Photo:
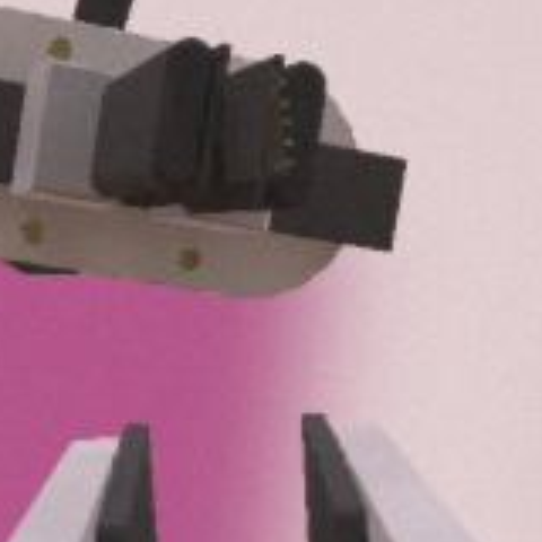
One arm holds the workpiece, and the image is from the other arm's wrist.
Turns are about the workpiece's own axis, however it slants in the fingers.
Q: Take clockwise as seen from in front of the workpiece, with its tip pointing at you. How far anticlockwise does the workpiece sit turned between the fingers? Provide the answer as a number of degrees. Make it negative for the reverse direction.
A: 15
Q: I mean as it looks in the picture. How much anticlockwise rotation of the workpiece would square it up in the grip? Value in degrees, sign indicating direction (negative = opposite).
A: -15
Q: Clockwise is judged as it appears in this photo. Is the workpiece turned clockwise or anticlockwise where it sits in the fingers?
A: anticlockwise
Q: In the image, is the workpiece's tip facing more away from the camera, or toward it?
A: toward
